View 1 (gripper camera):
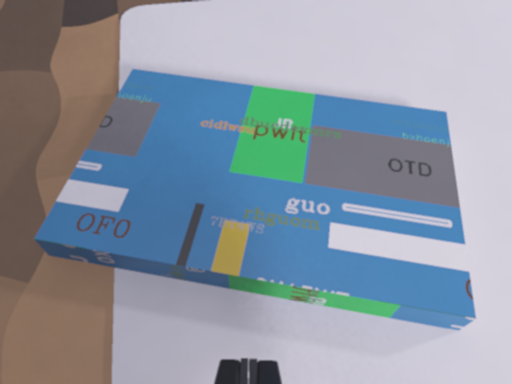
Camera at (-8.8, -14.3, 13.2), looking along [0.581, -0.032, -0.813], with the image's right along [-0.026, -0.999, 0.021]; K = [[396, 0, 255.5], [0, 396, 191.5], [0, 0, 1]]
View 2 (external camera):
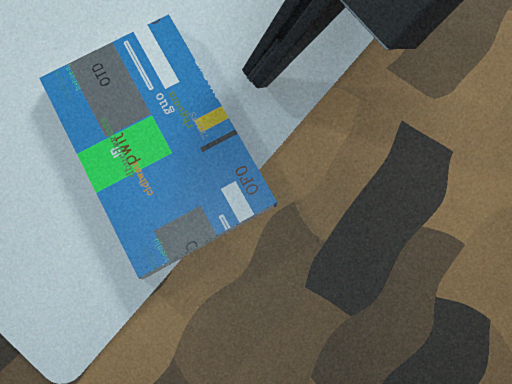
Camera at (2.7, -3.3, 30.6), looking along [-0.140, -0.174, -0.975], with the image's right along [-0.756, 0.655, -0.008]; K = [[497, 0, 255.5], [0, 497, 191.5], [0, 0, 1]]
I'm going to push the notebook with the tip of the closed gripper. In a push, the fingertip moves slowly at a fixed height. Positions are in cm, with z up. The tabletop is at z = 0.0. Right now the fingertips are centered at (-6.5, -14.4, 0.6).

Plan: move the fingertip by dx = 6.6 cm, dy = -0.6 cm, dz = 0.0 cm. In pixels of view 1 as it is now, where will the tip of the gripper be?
(260, 193)

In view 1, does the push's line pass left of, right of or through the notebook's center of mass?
Through it

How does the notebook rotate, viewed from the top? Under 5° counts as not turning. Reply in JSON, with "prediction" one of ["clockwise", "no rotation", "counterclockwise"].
{"prediction": "no rotation"}

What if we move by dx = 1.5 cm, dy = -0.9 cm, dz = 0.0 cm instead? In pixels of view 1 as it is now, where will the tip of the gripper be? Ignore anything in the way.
(276, 323)

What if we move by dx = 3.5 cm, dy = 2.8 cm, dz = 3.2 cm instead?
(145, 219)
